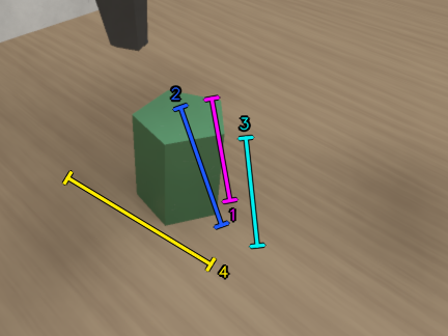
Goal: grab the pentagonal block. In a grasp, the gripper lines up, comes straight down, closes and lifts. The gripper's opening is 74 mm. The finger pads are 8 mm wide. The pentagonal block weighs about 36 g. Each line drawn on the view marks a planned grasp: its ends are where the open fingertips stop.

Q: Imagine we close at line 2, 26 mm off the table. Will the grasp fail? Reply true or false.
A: false
